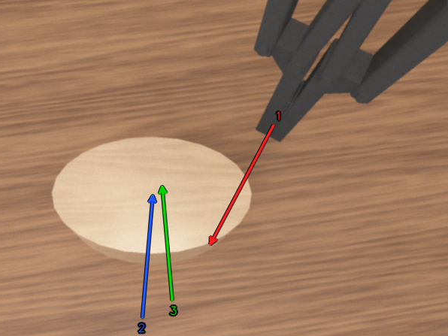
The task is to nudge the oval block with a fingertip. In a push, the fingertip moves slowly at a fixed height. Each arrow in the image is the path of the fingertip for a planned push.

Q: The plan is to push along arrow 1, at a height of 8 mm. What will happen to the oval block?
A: It slides, and turns clockwise by about 30° (seen from above).
